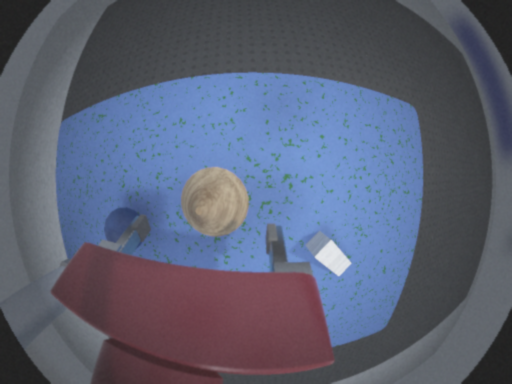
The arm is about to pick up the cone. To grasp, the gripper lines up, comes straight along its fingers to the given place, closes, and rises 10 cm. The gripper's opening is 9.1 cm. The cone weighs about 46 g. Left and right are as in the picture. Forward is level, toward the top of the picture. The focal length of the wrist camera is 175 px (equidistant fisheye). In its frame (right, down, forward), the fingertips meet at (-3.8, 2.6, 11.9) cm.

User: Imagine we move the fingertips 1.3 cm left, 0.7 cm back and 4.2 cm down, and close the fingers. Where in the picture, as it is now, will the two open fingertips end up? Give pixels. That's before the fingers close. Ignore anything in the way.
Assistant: (161, 219) and (249, 225)

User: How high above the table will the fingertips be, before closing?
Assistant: 1.8 cm

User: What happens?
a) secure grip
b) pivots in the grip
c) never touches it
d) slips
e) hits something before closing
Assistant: d

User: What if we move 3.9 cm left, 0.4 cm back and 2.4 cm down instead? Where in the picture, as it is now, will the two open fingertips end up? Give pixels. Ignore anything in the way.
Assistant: (131, 218) and (217, 227)

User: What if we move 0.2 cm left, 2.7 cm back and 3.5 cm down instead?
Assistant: (169, 240) and (260, 247)

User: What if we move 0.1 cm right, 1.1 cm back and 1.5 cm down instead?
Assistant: (160, 231) and (266, 239)

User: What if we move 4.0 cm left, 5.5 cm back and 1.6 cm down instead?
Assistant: (134, 267) and (218, 283)

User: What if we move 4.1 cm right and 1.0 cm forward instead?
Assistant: (195, 211) and (322, 216)

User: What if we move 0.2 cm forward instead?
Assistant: (148, 220) and (266, 228)

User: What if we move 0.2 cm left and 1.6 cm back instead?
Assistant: (149, 241) and (263, 252)

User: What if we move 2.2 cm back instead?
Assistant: (152, 248) and (265, 259)
